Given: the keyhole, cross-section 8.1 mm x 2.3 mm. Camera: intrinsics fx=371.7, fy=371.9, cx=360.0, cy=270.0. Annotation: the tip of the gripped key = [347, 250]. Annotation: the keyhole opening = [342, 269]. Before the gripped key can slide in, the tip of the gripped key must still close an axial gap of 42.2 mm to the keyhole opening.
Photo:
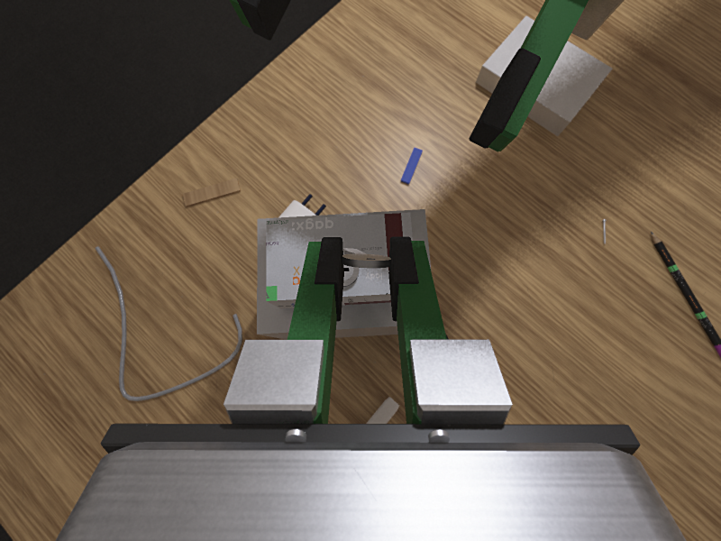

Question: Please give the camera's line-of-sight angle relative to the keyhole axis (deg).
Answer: 13°
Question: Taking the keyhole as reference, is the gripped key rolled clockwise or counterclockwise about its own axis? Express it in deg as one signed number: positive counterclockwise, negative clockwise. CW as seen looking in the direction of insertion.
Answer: -3
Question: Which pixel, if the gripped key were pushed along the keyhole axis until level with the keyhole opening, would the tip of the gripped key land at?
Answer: [351, 268]
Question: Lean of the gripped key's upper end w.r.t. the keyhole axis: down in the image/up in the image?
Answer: Down
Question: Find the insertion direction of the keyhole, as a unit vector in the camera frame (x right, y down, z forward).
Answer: [0.02, 0.22, 0.98]
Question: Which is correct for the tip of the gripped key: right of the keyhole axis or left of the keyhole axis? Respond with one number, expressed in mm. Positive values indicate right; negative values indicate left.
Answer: 5
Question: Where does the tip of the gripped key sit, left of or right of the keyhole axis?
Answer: Right
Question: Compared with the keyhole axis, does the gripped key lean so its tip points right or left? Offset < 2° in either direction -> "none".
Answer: Left
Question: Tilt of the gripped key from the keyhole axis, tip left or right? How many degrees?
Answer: Left, 15°
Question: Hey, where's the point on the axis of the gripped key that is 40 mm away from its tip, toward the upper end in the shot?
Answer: [369, 262]
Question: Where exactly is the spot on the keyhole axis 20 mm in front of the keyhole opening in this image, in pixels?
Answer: [340, 261]
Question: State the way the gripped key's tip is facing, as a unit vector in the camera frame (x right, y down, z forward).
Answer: [-0.25, -0.17, 0.95]
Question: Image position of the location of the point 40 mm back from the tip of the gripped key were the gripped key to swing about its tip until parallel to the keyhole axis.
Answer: [343, 223]
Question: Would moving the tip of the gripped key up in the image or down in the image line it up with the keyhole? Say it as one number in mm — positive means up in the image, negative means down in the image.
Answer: -1
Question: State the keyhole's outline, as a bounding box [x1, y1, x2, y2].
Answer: [335, 267, 349, 271]
